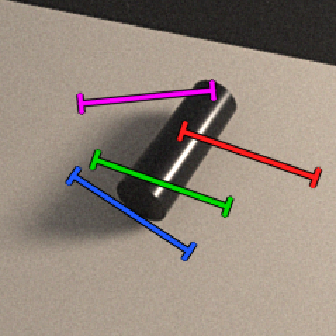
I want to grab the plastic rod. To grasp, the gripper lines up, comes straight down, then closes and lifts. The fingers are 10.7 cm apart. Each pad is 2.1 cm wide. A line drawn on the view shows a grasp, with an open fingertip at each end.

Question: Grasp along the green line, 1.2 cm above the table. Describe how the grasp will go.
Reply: It's held firmly, and lifts cleanly.
